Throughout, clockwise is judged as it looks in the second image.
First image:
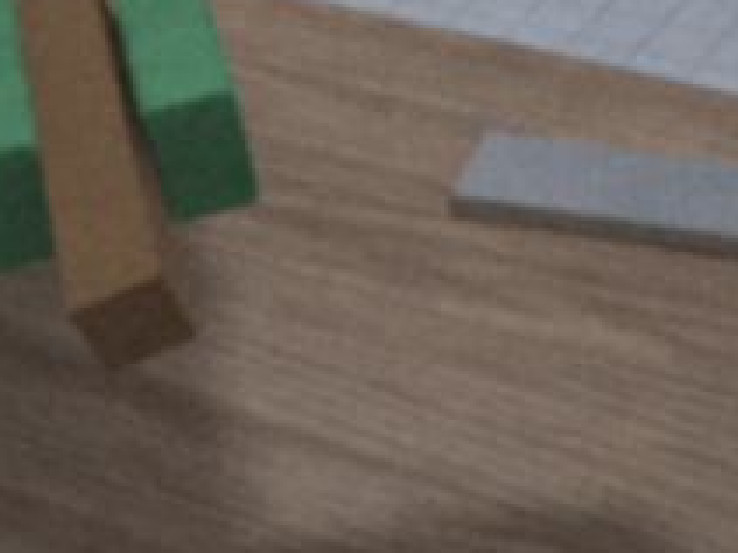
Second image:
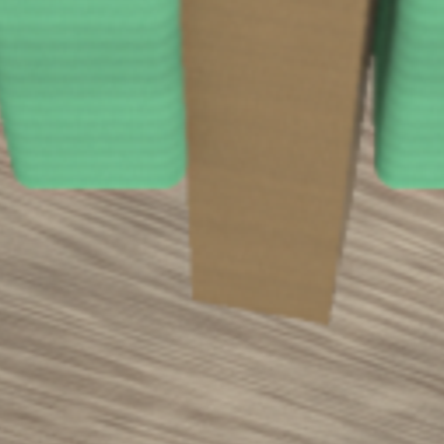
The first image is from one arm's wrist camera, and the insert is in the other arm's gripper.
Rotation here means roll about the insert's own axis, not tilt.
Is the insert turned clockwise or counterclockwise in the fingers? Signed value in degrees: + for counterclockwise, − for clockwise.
-11
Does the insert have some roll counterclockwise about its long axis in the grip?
no
